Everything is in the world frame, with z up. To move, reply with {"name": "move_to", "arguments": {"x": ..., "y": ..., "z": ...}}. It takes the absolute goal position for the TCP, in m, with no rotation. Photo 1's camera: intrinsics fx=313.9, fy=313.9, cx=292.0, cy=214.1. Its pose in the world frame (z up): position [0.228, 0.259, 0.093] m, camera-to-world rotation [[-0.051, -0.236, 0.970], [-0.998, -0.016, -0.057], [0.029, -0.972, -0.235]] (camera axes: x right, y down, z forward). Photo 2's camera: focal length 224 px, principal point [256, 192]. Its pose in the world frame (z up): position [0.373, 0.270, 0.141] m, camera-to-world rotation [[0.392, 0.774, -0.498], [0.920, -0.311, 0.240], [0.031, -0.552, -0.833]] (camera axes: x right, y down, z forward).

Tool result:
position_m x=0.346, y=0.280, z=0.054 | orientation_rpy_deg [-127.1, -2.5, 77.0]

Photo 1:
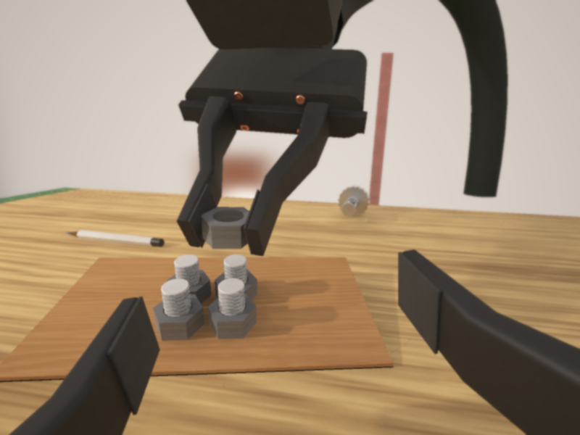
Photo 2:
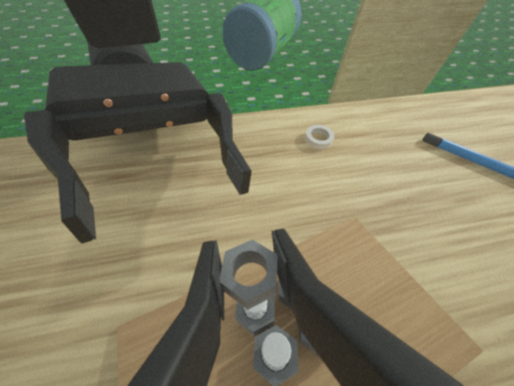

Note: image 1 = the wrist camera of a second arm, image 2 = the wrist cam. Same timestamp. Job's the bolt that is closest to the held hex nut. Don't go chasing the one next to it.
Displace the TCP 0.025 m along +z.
{"name": "move_to", "arguments": {"x": 0.346, "y": 0.280, "z": 0.079}}
